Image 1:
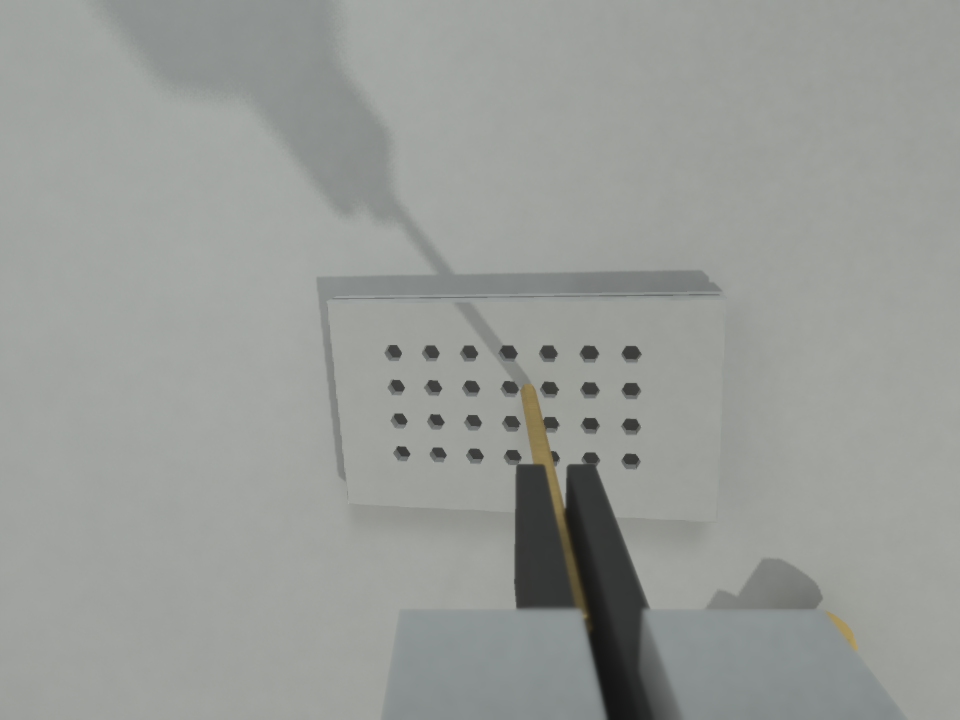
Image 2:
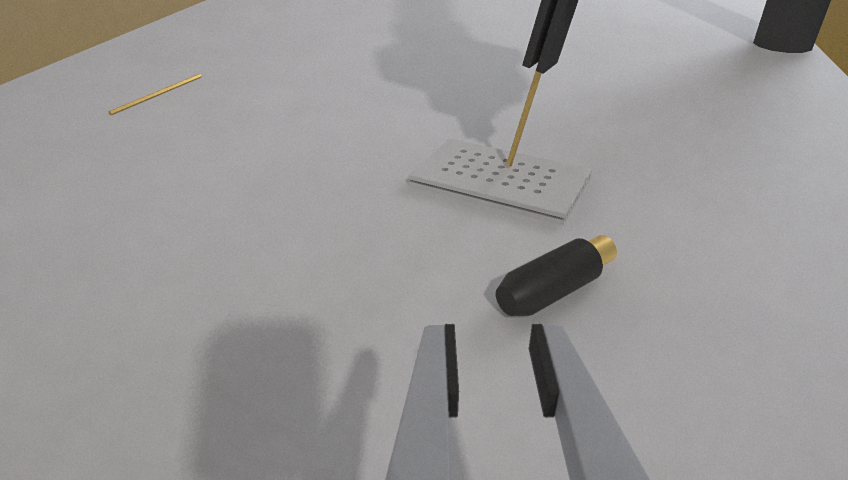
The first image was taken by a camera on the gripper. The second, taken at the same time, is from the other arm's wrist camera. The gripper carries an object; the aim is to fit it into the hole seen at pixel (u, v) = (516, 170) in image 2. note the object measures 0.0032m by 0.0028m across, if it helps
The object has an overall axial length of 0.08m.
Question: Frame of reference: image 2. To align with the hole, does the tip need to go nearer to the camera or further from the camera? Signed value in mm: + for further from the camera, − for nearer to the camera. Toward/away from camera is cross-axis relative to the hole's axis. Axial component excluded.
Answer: -2
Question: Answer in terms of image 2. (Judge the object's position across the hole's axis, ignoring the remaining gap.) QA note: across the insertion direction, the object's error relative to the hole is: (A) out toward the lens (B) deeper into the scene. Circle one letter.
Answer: B
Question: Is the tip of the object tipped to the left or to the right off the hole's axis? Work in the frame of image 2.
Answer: Left
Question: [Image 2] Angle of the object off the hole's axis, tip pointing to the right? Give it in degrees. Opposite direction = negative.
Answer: -11
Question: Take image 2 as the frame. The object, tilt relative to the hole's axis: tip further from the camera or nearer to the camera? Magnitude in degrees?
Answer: Further, 3°
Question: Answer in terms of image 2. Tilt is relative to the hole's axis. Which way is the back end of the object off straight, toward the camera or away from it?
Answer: Toward the camera, by 3°.
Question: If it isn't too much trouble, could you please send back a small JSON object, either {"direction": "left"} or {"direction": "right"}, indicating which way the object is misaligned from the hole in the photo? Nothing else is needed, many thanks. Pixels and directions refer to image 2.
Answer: {"direction": "left"}
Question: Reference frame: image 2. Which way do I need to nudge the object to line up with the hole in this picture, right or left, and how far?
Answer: Right, 4 mm
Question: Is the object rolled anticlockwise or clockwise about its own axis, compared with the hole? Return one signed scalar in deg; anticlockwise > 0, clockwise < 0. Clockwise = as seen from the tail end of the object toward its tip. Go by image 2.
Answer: -3
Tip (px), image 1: (527, 390)
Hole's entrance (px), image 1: (549, 389)
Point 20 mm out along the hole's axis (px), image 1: (536, 424)
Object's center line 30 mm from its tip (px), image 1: (539, 444)
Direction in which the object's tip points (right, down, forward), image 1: [0.00, -0.26, 0.97]
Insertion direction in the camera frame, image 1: [0.20, -0.27, 0.94]
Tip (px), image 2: (508, 165)
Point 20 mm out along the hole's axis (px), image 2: (519, 134)
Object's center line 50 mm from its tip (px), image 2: (537, 74)
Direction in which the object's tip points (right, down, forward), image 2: [-0.17, 0.75, 0.64]
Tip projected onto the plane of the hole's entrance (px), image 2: (508, 168)
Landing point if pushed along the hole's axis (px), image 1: (528, 387)
